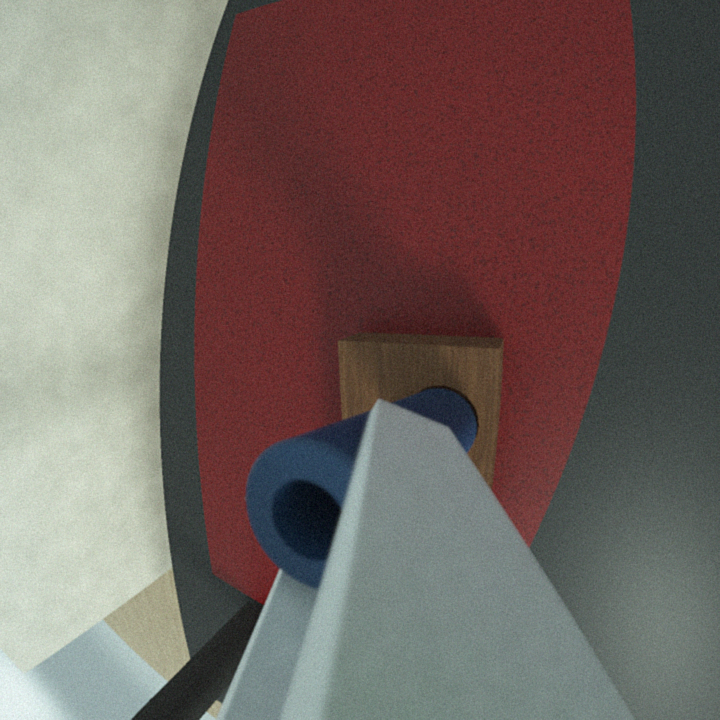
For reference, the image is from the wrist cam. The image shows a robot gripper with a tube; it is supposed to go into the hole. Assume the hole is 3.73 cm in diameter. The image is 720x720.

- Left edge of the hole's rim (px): (404, 416)

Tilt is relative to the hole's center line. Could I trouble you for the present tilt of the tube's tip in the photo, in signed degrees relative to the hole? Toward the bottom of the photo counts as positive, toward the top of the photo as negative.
+11°

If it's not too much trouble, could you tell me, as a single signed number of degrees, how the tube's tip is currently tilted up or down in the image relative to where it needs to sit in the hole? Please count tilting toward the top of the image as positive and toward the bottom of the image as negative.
-11°
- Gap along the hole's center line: 7 mm
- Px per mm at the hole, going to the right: 2.0
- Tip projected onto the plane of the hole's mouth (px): (440, 422)
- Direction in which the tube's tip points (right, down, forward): [0.43, -0.03, 0.90]
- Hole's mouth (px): (440, 422)
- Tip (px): (437, 427)
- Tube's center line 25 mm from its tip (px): (422, 438)
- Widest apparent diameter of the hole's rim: 76 px
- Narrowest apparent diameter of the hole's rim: 69 px
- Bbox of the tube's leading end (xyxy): [400, 388, 476, 464]

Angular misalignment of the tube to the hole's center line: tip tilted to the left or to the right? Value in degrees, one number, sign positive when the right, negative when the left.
+1
